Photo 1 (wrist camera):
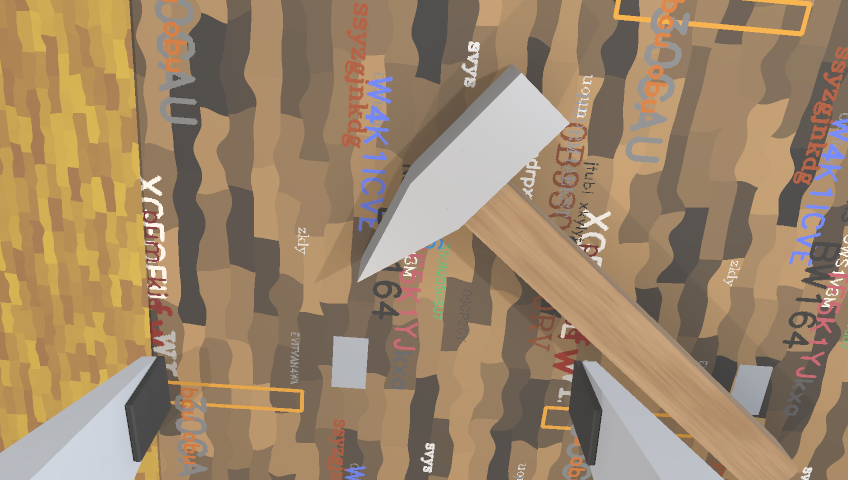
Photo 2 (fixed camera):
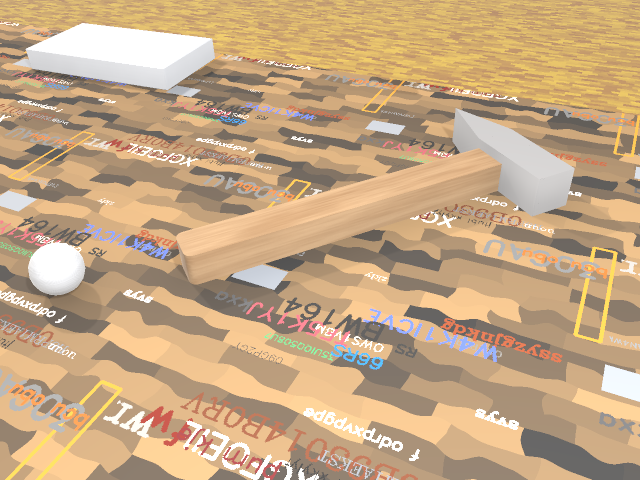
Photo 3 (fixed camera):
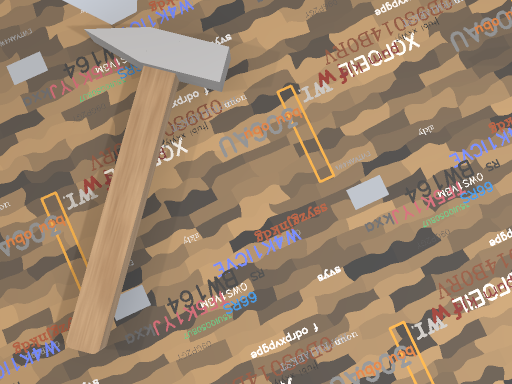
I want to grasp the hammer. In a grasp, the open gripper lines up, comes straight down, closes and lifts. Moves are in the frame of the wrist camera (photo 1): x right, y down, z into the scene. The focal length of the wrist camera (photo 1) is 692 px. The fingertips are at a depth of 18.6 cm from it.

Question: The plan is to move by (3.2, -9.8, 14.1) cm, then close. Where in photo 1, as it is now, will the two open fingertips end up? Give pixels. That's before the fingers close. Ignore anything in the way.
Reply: (347, 112) and (576, 116)

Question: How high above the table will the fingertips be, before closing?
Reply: 0.8 cm

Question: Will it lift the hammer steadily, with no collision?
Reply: No

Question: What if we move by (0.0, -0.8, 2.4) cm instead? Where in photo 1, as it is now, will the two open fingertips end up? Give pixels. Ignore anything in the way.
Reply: (198, 338) and (554, 342)

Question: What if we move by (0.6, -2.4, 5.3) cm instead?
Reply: (242, 279) and (555, 283)

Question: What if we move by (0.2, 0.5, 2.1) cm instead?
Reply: (201, 385) and (563, 389)

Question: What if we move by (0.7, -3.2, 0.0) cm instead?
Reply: (195, 261) and (597, 267)

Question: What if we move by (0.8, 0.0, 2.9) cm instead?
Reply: (228, 362) and (575, 365)

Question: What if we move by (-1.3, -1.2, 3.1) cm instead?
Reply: (163, 321) and (508, 325)

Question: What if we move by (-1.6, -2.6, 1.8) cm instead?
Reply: (137, 278) and (504, 283)
